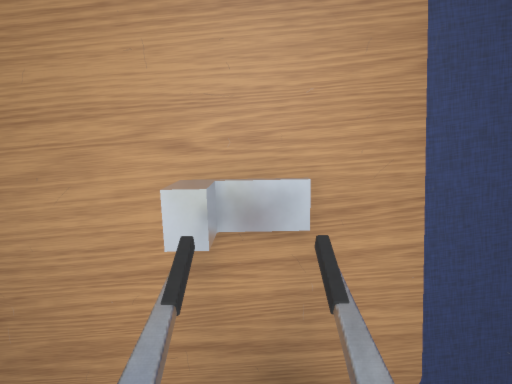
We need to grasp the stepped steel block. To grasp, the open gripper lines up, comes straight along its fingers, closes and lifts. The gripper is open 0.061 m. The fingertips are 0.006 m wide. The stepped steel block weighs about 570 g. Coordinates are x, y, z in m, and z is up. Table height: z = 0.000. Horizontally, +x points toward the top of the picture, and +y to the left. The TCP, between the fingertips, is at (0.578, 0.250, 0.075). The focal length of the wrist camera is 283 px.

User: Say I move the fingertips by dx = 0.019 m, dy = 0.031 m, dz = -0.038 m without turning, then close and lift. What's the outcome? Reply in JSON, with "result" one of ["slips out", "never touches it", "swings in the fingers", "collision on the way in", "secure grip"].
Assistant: {"result": "secure grip"}
